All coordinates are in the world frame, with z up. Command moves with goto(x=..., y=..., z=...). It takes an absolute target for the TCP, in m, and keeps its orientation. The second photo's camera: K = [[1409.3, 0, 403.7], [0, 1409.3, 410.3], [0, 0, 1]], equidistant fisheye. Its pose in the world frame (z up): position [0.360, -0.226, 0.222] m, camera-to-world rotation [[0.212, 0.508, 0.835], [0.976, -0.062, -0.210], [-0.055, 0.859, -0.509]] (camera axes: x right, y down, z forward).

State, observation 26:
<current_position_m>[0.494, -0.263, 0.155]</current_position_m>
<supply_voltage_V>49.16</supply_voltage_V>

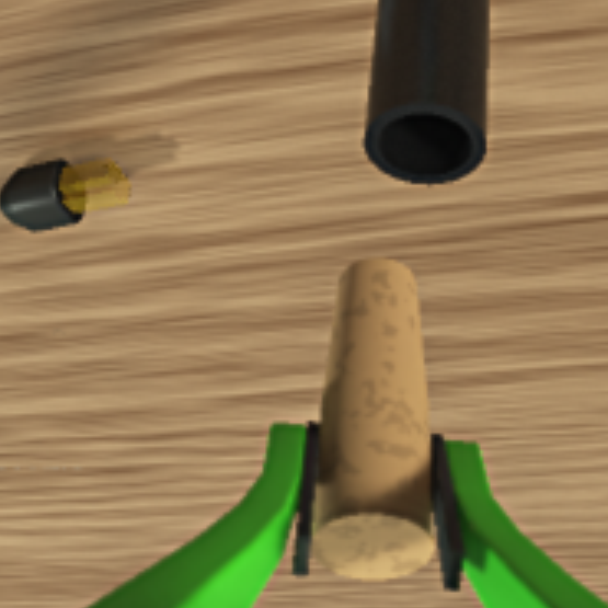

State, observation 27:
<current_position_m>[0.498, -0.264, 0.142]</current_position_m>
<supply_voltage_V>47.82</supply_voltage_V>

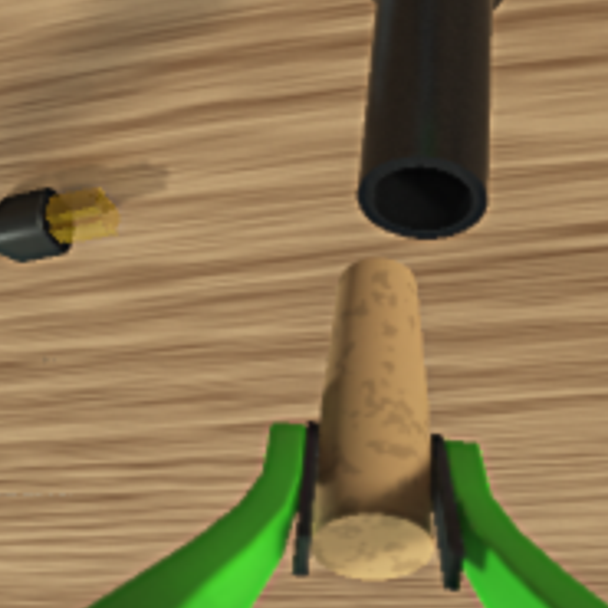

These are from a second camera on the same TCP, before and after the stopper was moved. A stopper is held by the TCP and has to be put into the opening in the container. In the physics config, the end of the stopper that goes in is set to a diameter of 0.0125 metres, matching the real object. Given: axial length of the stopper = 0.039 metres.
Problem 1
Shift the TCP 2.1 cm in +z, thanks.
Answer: goto(x=0.498, y=-0.264, z=0.163)
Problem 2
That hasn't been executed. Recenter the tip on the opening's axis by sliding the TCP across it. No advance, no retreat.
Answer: goto(x=0.500, y=-0.259, z=0.142)
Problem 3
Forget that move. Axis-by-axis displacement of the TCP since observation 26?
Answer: [0.004, -0.001, -0.013]
